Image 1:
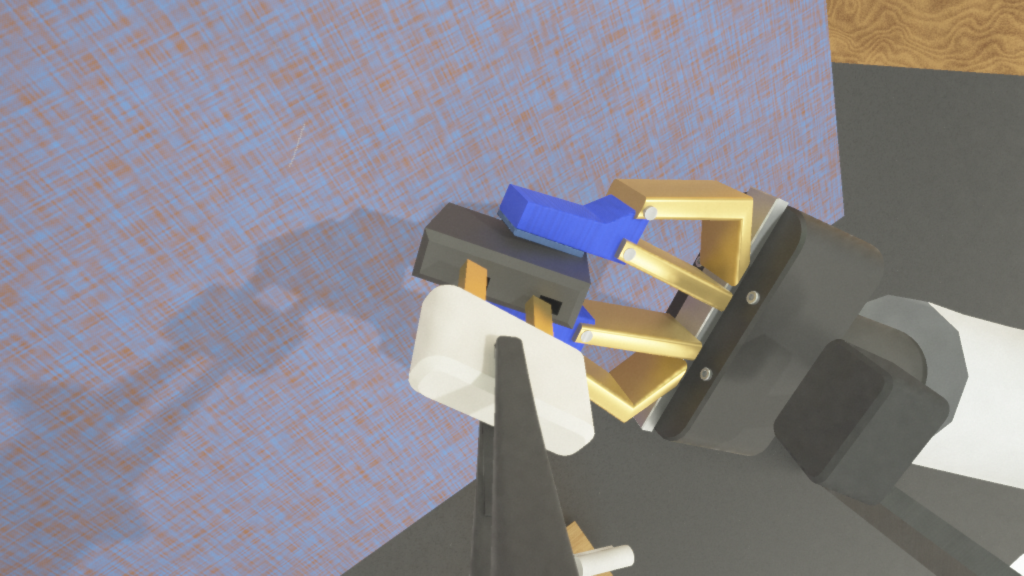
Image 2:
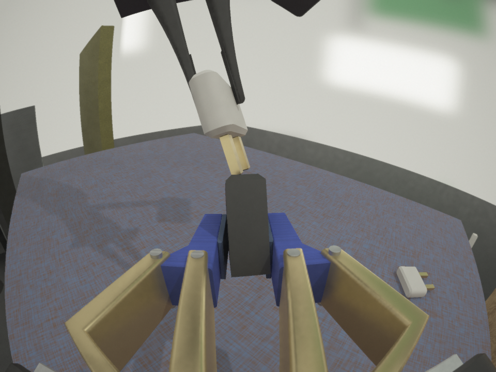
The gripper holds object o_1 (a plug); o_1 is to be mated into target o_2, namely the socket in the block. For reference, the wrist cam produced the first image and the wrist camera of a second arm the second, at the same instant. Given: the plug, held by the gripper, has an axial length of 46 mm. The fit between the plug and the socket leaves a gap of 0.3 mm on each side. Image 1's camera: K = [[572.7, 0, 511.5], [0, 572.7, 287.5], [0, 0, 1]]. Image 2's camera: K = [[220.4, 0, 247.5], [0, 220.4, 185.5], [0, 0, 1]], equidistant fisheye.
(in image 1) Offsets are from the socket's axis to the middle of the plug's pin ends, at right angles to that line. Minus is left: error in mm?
-2 mm
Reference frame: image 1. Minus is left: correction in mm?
2 mm
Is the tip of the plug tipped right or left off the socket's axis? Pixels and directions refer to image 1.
left
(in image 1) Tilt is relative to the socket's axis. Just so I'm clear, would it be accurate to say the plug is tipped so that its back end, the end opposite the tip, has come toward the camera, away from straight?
No
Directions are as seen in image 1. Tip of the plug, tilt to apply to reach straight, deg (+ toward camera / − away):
-16.9°
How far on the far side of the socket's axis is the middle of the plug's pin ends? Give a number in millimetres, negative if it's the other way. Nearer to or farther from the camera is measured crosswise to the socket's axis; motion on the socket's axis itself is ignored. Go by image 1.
-3
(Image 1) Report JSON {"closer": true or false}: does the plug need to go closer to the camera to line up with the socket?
{"closer": false}
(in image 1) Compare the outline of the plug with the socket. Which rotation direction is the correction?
Counterclockwise
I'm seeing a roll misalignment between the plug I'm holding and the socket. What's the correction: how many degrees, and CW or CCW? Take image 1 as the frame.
17.5° CCW
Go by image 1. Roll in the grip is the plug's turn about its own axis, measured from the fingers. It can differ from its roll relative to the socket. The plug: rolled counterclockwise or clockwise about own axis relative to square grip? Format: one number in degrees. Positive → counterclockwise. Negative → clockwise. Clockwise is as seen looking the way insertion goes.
-23.6
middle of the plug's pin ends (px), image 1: (506, 286)
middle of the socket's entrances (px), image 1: (513, 293)
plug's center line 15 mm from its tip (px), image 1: (506, 321)
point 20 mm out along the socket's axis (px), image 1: (506, 320)
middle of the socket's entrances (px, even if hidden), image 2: (237, 179)
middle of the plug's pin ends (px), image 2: (242, 172)
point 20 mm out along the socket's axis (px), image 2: (235, 138)
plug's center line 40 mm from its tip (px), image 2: (217, 95)
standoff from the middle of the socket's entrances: 4 mm
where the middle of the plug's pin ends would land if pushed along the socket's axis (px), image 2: (242, 179)
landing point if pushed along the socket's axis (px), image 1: (507, 281)
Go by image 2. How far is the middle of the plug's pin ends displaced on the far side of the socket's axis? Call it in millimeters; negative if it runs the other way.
3
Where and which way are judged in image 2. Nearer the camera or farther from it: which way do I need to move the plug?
Nearer the camera.
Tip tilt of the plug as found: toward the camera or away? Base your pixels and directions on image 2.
As found, the tip is tilted 11.7° away from the camera.
